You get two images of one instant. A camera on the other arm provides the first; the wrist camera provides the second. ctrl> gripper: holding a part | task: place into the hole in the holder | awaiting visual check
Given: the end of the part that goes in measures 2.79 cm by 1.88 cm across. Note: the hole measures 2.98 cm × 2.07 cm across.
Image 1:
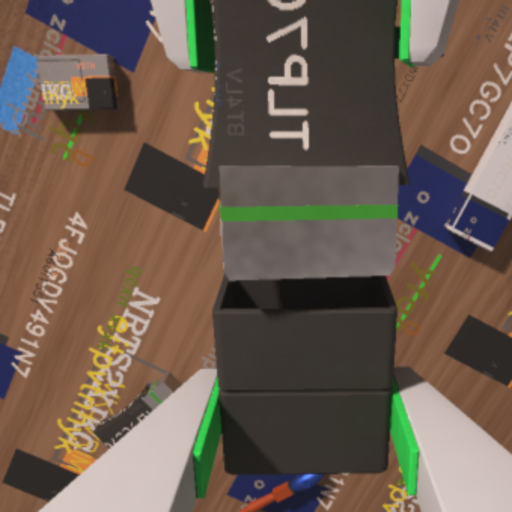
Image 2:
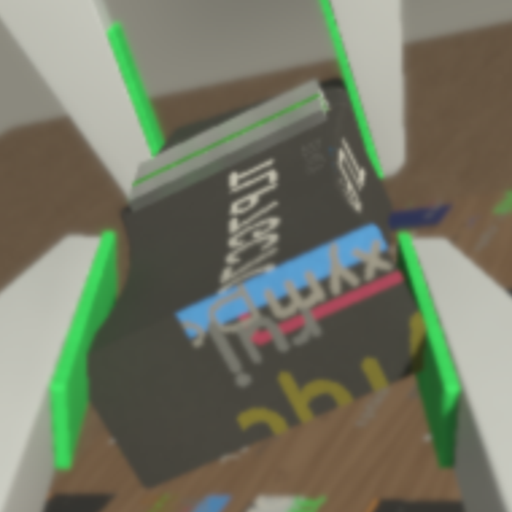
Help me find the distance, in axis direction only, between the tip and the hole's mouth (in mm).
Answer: 6.0 mm

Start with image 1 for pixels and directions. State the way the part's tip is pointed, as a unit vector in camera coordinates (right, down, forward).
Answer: [0.00, 0.95, 0.33]

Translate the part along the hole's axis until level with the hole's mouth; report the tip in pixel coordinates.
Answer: (303, 299)

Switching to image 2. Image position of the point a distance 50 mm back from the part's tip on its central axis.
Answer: (255, 328)

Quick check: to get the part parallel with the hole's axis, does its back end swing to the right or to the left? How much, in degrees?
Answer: left, 2°

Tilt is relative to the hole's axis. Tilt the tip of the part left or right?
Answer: Right

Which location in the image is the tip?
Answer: (256, 175)

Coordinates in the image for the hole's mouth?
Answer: (269, 206)

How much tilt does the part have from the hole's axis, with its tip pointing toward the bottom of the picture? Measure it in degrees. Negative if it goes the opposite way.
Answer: -7

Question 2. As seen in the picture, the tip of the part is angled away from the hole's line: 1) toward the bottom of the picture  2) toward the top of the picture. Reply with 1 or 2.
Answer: 2

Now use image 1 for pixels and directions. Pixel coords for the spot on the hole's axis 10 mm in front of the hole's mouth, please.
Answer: (304, 236)

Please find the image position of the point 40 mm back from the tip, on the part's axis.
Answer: (301, 13)

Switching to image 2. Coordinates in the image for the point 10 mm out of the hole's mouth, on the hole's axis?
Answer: (267, 221)

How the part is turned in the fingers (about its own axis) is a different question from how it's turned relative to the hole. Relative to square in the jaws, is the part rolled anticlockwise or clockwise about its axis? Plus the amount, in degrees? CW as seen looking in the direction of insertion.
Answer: anticlockwise, 27°

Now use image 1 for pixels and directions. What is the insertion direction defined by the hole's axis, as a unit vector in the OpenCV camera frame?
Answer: [0.00, 0.89, 0.45]

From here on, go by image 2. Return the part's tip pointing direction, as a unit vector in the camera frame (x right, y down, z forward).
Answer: [-0.02, -0.35, 0.94]

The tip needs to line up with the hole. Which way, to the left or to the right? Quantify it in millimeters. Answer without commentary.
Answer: right, 1.7 mm

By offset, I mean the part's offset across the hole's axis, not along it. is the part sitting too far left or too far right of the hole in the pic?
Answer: too far left

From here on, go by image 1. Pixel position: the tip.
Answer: (303, 267)

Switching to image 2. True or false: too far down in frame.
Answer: False

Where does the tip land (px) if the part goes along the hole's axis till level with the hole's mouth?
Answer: (258, 167)

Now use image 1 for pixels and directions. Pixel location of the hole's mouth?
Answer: (305, 288)

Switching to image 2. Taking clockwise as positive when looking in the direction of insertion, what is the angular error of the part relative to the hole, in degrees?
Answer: -8°
